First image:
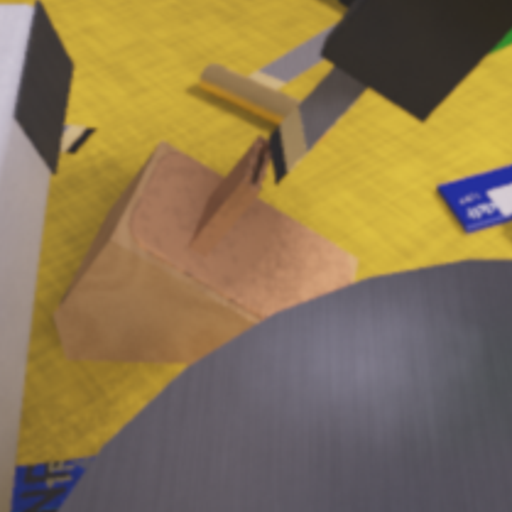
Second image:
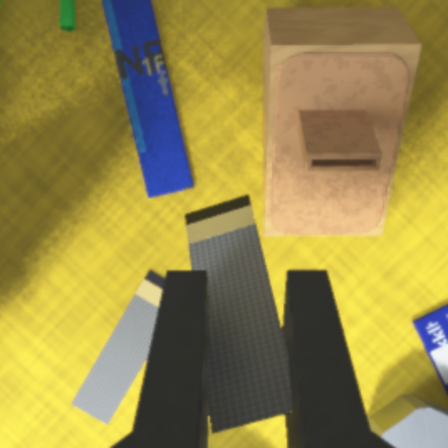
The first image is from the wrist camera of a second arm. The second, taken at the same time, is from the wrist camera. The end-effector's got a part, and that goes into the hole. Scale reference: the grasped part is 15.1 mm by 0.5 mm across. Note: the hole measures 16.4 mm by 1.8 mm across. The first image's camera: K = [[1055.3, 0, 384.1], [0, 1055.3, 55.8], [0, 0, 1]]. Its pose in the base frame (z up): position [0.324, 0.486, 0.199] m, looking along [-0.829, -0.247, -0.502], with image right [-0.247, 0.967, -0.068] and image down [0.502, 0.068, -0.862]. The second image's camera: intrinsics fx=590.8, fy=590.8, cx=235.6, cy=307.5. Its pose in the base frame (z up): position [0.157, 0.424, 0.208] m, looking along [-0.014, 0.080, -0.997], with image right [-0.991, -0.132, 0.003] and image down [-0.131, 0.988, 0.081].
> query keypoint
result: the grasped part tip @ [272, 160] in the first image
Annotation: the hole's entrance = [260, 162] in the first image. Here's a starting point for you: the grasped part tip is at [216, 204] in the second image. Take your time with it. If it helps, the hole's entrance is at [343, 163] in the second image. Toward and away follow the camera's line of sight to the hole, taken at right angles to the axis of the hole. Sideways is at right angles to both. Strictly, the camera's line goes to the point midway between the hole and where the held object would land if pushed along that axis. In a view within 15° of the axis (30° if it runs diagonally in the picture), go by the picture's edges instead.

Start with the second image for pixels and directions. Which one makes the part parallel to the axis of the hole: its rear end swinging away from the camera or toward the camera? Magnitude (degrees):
6 deg toward

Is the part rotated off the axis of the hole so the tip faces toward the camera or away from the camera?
toward

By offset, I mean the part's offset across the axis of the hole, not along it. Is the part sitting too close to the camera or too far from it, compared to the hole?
Too close

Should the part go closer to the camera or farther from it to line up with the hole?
Farther

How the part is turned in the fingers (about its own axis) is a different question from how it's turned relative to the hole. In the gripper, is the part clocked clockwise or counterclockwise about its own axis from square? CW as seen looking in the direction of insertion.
counterclockwise

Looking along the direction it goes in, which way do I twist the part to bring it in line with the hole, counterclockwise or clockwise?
Twist it 16° clockwise.

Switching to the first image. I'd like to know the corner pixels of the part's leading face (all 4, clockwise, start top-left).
[268, 137], [270, 138], [276, 185], [275, 184]

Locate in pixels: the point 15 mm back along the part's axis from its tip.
[318, 111]

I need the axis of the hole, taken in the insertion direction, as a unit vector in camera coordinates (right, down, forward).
[-0.57, 0.67, 0.47]

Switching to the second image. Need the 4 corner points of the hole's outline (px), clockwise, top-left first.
[312, 160], [375, 160], [374, 166], [311, 166]

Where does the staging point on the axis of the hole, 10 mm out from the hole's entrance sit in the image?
[348, 183]

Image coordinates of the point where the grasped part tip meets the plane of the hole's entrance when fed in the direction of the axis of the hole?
[218, 145]

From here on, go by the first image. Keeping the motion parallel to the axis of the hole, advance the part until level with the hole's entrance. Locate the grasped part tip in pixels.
[207, 239]
